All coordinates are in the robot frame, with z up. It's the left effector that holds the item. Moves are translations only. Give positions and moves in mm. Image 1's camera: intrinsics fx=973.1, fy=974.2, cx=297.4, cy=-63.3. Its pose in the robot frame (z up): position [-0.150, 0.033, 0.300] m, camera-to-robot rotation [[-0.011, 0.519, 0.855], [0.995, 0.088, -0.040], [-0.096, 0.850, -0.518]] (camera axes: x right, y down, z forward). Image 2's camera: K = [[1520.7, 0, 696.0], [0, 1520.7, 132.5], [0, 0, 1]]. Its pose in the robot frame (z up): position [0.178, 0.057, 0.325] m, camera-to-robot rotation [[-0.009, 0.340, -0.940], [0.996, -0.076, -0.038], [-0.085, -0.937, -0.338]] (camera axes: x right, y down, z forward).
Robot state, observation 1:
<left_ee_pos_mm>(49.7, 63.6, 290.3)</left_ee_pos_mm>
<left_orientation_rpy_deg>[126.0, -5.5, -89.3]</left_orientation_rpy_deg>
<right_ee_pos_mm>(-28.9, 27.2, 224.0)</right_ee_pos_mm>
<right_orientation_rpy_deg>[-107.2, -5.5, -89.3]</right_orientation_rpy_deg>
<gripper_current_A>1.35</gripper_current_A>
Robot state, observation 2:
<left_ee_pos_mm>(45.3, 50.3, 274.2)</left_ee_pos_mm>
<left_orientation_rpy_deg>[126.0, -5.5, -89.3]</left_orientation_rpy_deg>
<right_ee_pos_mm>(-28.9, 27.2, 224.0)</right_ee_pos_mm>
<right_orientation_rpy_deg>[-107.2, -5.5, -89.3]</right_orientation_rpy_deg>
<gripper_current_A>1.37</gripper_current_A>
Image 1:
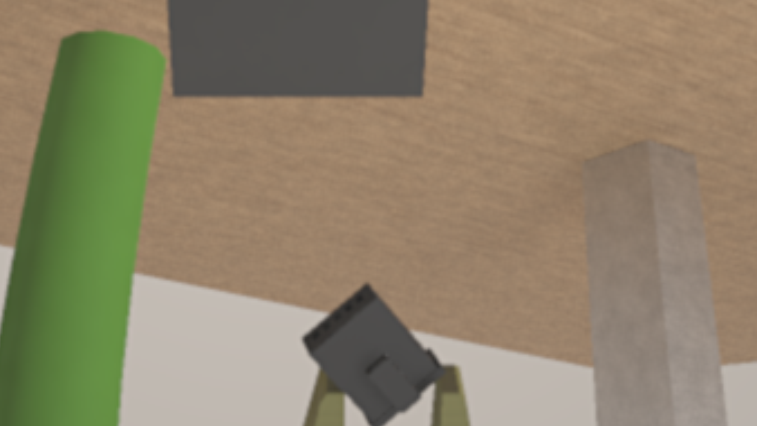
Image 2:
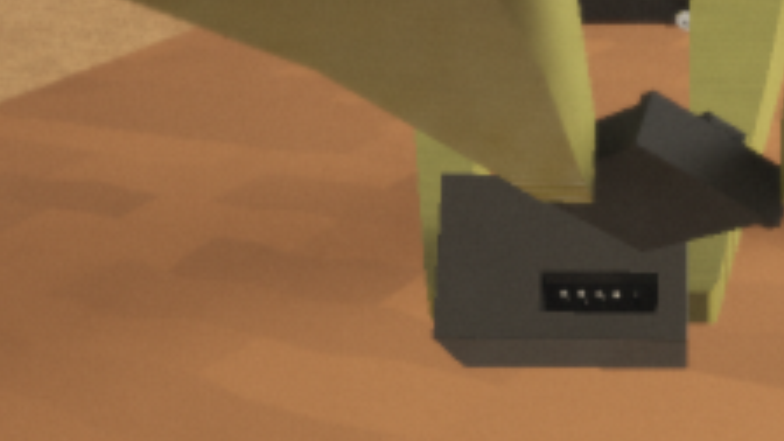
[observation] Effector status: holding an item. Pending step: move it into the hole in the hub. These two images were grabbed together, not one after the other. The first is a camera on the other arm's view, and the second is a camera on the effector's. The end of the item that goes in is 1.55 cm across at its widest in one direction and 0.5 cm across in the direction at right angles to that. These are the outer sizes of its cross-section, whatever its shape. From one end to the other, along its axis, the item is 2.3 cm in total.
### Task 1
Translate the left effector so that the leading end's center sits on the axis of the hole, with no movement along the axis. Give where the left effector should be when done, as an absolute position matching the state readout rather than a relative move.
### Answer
(45.2, 48.4, 274.5)
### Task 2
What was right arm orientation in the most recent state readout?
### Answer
[-107.2, -5.5, -89.3]
